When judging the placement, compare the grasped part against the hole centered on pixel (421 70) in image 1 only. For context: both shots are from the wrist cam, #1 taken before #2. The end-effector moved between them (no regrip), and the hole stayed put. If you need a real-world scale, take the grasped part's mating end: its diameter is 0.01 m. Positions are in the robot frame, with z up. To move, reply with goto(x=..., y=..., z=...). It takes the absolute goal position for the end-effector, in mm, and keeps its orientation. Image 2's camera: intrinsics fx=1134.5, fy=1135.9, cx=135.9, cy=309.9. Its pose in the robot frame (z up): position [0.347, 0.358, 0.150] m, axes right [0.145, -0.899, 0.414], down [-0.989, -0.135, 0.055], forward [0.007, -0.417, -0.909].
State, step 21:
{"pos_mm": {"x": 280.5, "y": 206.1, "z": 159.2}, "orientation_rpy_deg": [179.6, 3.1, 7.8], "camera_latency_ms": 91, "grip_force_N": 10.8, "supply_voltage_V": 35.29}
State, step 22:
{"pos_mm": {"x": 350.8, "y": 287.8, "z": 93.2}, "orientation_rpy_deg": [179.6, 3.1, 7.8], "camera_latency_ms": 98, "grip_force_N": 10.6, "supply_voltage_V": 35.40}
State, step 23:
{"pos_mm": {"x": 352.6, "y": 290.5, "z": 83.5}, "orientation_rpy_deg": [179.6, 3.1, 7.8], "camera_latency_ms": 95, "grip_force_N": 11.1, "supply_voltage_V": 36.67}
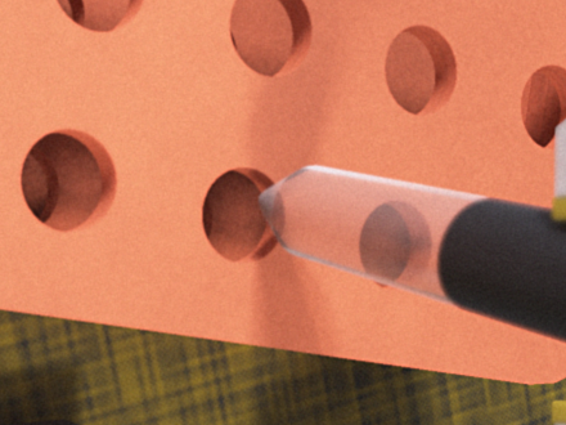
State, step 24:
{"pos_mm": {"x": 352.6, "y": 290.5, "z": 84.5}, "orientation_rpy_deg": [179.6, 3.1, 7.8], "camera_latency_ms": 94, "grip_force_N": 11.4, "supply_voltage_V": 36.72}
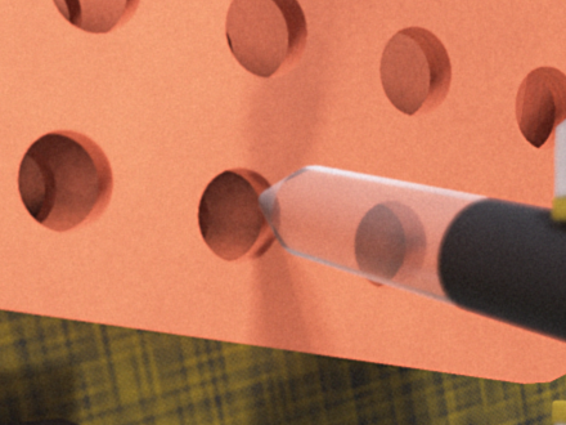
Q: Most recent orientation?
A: [179.6, 3.1, 7.8]

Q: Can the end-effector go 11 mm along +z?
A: goto(x=352.6, y=290.5, z=95.5)
